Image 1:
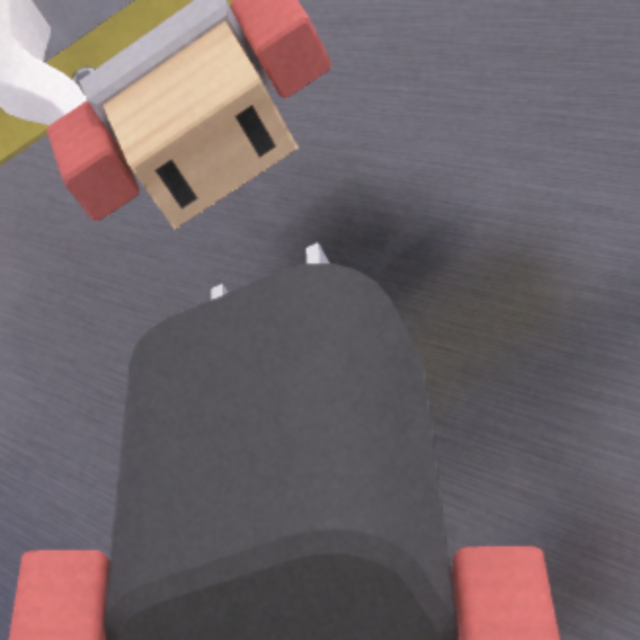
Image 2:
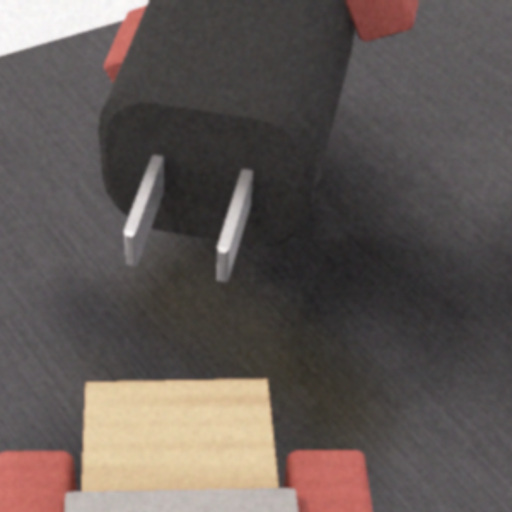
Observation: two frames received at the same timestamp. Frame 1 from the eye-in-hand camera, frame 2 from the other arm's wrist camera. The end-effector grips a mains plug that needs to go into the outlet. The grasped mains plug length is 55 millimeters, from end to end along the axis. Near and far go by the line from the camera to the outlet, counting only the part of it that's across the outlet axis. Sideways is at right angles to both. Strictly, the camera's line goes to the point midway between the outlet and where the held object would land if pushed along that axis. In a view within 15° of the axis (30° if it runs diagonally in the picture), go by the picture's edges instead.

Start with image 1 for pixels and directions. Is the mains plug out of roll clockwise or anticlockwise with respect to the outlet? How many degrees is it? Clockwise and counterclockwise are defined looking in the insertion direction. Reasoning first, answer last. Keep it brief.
Across its tip, its midline runs from (224, 305) to (329, 260)
Matched to the outlet, that would run from (224, 305) to (329, 261)
So it's rolled about 0°
Answer: 0°
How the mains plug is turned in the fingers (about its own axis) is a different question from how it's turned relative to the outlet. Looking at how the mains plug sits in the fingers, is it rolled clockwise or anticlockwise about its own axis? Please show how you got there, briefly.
Across its tip, its midline runs from (224, 305) to (329, 260)
Square in the fingers, that would run from (217, 284) to (334, 282)
So it's rolled about 26° anticlockwise
Answer: Anticlockwise
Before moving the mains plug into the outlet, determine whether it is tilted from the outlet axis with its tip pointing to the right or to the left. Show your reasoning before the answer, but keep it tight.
Tip at (275, 283)
50 mm back along its center line: (280, 609)
If it were straight, that would be at (432, 588)
The difference has a component of 143.2 px to the left
At about 10.45 px/mm, that's 143.2 / 10.45 = 13.7 mm
Its tail end leans asin(13.7 / 50) = 16° that way, so its tip points to the right
Answer: Right
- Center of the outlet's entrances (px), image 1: (216, 158)
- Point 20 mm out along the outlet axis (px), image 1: (259, 241)
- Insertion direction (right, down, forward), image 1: [-0.28, -0.74, 0.62]
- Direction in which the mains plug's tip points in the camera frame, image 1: [0.02, -0.78, 0.63]
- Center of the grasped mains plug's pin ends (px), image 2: (175, 258)
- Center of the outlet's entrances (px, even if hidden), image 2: (176, 415)
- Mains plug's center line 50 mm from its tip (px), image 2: (253, 27)
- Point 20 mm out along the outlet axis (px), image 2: (172, 301)
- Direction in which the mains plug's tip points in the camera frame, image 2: [-0.25, 0.84, -0.48]
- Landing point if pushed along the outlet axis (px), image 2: (181, 415)
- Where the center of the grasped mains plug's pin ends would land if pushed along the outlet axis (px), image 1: (212, 160)
